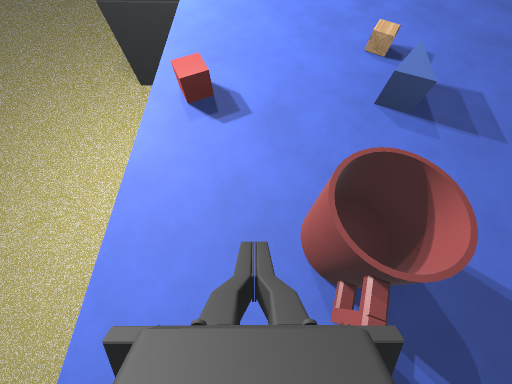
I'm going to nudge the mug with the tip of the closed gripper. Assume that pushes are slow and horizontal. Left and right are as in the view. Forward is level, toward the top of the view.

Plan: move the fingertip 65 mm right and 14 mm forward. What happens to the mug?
It slides along with almost no turn.

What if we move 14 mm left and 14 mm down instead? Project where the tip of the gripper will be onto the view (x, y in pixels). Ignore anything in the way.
(232, 256)

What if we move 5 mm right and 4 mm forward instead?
(262, 246)

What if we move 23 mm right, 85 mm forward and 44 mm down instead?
(278, 169)

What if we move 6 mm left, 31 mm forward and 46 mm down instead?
(246, 225)
